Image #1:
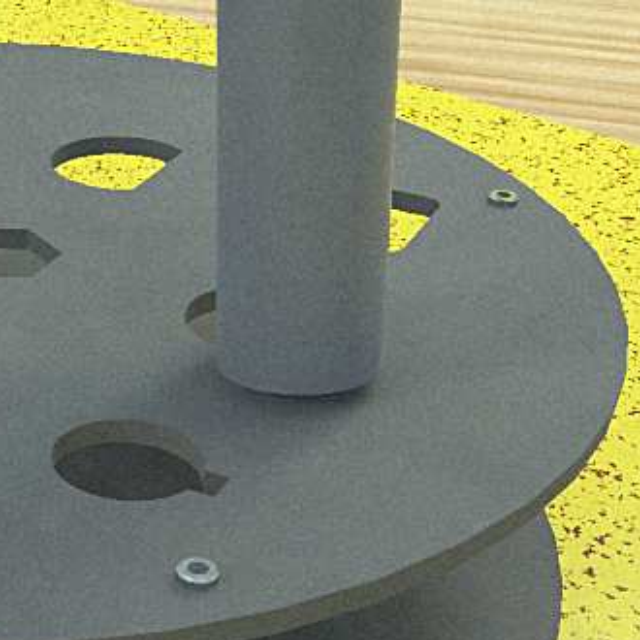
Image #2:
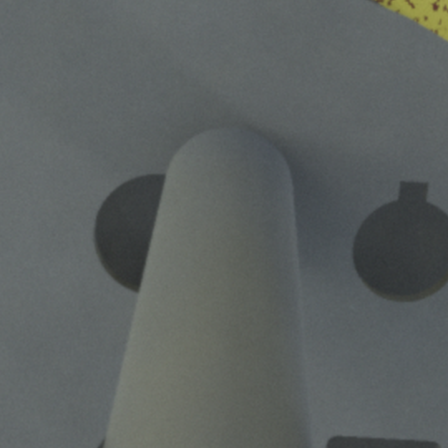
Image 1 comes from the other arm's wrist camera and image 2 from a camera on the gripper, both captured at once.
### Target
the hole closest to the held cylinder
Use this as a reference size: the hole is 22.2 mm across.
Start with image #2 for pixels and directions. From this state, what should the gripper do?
Tilt the held cylinder's rear end 2.9° right and 6.5° up in the image, pivoting on its tip. Move the held cylinder 12.3 mm left and 8.9 mm down in the image. Then slide it straight in.
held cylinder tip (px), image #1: [299, 361]
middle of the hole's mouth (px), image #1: [263, 319]
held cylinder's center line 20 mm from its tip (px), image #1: [302, 217]
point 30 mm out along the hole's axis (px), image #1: [287, 116]
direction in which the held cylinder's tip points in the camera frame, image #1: [0.08, 0.89, 0.45]
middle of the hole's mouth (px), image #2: [157, 235]
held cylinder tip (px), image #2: [228, 188]
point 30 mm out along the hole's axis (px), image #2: [149, 292]
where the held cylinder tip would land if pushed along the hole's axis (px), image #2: [228, 186]
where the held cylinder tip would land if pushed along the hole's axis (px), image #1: [297, 371]
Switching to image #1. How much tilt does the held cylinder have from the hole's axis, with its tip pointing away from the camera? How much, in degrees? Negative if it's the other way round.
-4.4
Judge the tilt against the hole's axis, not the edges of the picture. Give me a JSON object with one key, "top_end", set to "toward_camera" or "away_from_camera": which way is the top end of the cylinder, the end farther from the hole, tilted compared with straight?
{"top_end": "away_from_camera"}
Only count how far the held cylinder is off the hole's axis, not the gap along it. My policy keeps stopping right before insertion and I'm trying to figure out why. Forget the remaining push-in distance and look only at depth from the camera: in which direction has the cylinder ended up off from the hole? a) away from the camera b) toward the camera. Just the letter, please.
b
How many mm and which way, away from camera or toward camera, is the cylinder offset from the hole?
14.2 mm toward the camera.
